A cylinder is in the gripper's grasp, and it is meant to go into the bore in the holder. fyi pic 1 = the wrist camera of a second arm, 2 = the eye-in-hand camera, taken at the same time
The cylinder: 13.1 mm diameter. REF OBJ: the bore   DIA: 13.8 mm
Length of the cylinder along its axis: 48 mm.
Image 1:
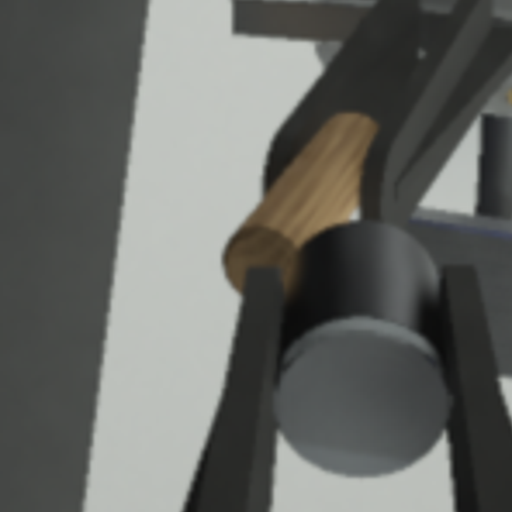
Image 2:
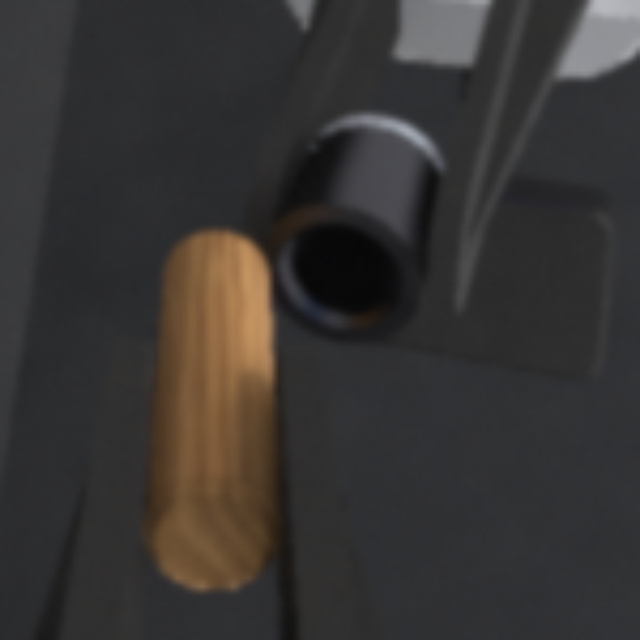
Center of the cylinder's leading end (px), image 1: (260, 271)
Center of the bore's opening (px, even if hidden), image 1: (361, 287)
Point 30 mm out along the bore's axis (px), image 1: (360, 178)
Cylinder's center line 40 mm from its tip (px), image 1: (342, 162)
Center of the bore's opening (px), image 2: (340, 275)
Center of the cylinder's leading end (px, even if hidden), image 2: (216, 272)
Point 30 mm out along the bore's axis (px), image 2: (281, 430)
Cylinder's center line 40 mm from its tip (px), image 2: (212, 483)
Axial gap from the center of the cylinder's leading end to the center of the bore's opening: 7.1 mm
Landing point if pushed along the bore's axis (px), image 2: (231, 242)
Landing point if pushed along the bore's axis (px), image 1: (256, 300)
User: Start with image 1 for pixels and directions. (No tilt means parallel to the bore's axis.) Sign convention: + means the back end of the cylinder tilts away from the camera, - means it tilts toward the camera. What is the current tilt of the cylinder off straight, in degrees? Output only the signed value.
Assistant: +3.3
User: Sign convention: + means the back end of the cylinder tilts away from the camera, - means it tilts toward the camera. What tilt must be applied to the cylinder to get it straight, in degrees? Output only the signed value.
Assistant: -3.3
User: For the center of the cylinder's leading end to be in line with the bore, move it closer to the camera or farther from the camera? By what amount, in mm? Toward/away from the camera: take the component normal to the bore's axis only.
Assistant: Closer, 3.3 mm
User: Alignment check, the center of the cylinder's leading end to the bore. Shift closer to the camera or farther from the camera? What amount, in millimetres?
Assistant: Closer, 3.3 mm
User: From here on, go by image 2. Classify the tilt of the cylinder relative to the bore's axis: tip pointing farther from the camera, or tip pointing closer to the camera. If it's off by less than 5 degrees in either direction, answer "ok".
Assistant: Farther
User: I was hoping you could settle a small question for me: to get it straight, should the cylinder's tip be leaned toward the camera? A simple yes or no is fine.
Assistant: Yes
